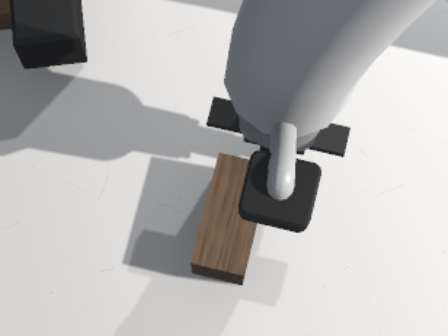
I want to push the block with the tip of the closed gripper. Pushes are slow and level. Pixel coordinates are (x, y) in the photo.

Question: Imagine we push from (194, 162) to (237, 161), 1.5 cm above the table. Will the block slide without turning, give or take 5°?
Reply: No.
